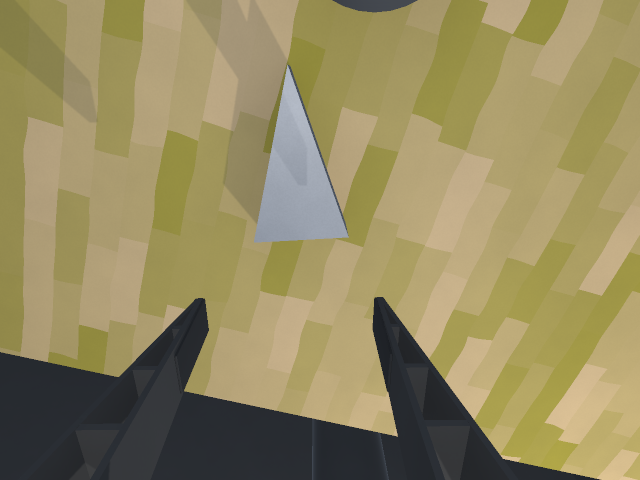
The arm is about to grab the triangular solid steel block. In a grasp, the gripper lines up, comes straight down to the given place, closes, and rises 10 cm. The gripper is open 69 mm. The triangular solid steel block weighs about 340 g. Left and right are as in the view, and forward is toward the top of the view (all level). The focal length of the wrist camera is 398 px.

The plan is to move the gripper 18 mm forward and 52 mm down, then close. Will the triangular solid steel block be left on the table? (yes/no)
no

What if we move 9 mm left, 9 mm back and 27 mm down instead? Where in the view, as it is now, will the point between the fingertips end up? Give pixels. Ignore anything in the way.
[275, 300]

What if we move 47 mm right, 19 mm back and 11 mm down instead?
[395, 335]

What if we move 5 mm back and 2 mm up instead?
[290, 327]
